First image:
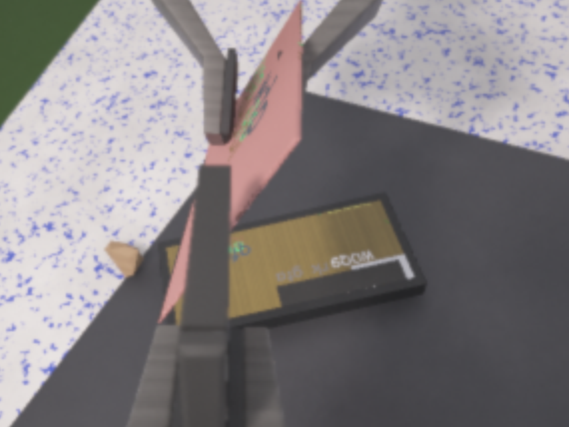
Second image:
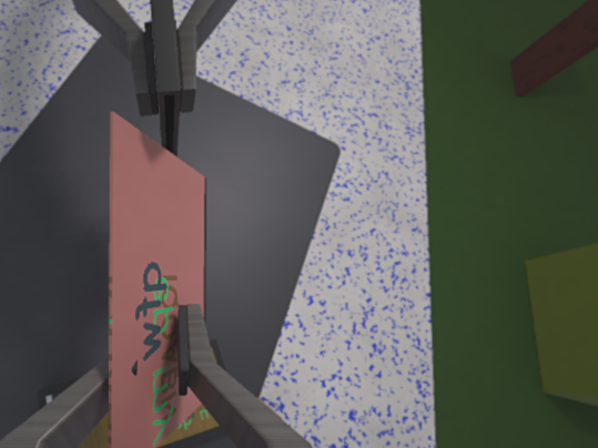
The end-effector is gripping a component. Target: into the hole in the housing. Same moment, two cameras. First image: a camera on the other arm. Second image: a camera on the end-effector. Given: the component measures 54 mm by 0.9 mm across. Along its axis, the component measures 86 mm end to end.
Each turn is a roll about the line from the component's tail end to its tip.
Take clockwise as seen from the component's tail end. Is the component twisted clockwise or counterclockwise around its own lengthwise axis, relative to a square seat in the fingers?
counterclockwise
